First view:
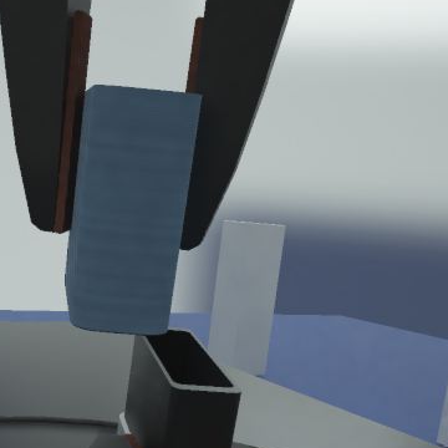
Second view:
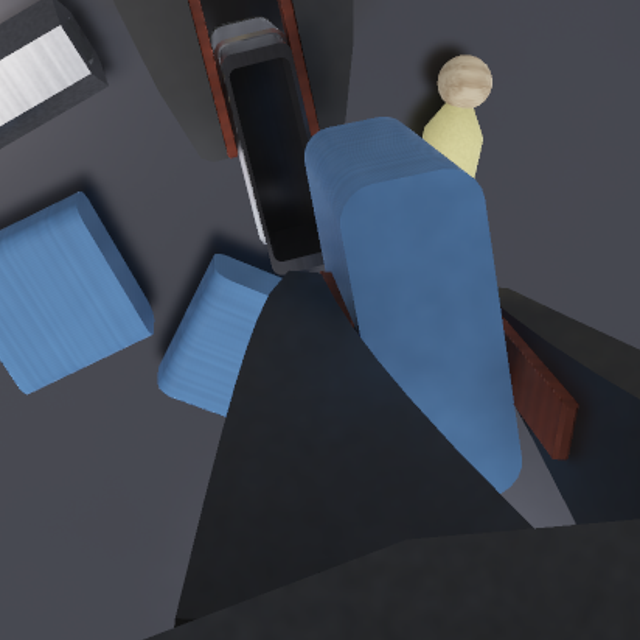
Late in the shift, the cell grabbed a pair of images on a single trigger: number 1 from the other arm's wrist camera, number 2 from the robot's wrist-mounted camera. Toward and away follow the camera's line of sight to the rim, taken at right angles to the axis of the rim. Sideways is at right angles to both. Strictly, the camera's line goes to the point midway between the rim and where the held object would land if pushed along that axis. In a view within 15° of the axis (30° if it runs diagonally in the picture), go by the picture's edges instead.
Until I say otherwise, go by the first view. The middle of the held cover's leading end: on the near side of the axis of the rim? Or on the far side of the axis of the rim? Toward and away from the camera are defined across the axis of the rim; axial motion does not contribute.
Far side
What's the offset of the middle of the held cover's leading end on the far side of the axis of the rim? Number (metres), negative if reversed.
0.013
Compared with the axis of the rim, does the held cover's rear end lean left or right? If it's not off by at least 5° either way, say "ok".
ok
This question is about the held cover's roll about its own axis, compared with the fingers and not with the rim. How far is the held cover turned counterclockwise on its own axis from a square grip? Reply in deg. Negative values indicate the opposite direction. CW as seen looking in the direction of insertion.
17
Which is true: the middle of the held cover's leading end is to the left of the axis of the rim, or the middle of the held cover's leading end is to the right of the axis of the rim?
Left
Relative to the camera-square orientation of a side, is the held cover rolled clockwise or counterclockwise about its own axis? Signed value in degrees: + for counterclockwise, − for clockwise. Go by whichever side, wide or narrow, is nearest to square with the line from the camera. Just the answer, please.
6
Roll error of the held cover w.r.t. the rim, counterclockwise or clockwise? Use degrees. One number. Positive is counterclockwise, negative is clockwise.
-2
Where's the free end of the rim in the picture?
(182, 354)
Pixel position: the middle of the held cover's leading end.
(109, 304)
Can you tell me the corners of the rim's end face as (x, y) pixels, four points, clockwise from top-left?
(134, 324), (189, 328), (244, 393), (173, 388)
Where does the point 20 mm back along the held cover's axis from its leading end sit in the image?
(124, 183)
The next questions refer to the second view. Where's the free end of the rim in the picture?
(281, 162)
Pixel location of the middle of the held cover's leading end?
(375, 251)
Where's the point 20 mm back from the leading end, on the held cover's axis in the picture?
(406, 302)
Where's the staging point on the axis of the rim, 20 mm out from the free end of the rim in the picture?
(295, 196)
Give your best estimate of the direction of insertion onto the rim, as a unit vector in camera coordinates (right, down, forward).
[-0.07, -0.24, 0.97]
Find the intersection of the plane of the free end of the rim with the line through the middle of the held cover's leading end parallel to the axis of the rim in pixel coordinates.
(371, 244)
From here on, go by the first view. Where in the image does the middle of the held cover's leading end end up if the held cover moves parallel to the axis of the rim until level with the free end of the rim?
(107, 323)
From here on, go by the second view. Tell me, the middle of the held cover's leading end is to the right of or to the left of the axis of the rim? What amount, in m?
0.006 m right
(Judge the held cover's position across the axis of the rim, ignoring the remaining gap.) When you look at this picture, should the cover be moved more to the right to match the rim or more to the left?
left
